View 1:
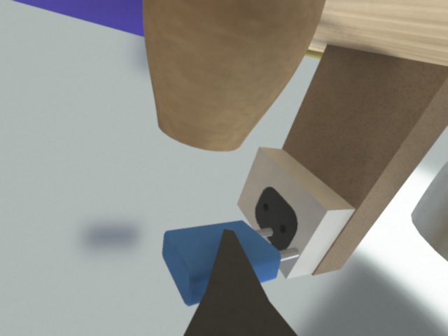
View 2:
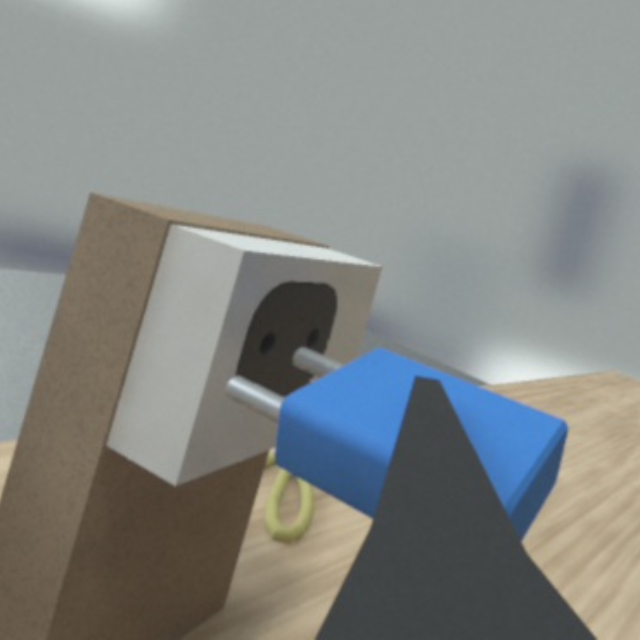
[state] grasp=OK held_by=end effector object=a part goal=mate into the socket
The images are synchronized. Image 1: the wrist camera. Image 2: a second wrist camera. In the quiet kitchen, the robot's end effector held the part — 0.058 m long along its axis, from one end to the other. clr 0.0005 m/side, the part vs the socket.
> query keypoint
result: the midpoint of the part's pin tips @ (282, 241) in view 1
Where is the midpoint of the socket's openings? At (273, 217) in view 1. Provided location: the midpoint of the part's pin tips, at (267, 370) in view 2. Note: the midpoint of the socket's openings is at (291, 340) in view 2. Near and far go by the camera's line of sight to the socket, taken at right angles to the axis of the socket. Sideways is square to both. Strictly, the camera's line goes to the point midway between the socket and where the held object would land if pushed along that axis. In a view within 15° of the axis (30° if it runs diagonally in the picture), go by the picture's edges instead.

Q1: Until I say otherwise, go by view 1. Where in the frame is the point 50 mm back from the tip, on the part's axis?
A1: (193, 260)
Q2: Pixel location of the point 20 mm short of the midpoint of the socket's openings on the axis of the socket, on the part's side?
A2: (245, 219)
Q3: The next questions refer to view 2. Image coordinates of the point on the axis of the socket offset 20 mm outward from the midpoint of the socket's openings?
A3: (362, 370)
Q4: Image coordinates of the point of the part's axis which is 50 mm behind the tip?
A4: (490, 473)
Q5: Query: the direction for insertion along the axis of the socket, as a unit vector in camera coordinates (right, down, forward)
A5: [-0.88, -0.25, 0.40]
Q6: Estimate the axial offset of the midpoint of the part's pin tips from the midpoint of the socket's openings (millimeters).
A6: 8 mm
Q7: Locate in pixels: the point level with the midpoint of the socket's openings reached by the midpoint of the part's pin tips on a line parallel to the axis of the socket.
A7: (236, 356)
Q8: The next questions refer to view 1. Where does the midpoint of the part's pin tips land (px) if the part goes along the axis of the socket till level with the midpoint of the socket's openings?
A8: (294, 239)
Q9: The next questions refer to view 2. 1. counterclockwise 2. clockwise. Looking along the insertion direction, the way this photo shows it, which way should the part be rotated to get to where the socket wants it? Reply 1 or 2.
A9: 2
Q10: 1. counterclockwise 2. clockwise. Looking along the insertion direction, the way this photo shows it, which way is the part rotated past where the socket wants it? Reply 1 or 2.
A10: 1
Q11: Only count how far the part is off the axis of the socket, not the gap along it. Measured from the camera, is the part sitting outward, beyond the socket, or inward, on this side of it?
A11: Inward
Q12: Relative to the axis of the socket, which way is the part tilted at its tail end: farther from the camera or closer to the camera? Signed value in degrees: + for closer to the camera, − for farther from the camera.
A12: 4
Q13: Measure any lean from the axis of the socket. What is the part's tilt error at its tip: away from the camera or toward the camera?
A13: The tip is off by 4° away from the camera.
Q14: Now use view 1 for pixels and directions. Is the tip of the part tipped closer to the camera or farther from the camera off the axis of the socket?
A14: farther
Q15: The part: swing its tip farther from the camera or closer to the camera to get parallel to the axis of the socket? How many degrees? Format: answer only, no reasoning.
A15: closer, 2 deg
